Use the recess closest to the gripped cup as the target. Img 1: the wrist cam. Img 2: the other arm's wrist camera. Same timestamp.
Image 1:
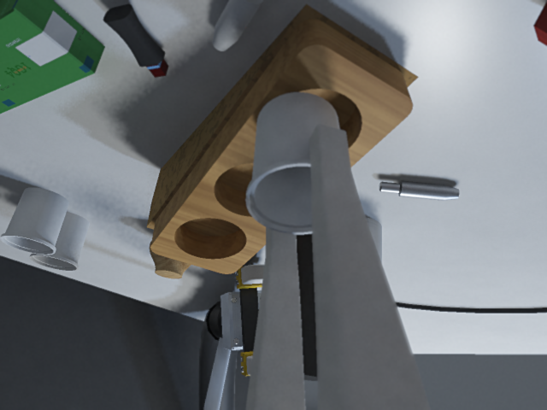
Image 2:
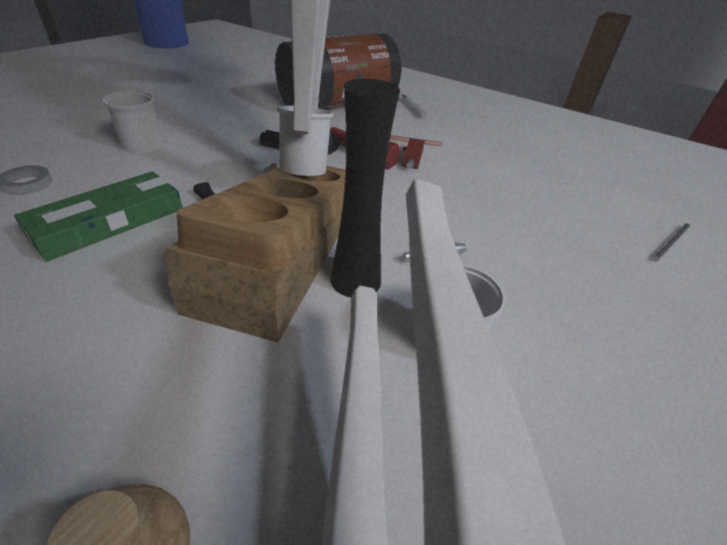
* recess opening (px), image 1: (314, 128)
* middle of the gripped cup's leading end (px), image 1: (297, 125)
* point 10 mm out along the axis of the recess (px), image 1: (316, 146)
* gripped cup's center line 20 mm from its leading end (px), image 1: (298, 164)
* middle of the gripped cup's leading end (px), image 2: (302, 169)
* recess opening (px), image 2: (313, 173)
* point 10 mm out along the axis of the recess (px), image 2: (314, 158)
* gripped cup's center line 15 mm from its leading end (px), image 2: (304, 146)
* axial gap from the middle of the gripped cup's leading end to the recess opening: 1.5 mm
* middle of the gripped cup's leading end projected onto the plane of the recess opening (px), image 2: (302, 171)
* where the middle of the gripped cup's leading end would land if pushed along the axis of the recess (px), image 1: (297, 123)
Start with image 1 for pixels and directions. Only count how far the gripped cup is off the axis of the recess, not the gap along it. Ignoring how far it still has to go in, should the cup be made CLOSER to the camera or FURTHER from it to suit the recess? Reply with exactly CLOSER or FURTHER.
FURTHER
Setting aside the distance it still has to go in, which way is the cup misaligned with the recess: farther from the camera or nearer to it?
Nearer
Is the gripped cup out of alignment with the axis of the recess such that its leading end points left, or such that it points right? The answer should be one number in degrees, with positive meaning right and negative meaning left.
2
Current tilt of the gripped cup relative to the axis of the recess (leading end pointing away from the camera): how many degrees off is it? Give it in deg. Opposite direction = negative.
1
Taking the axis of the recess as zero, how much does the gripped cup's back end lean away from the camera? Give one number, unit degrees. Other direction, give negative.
-1
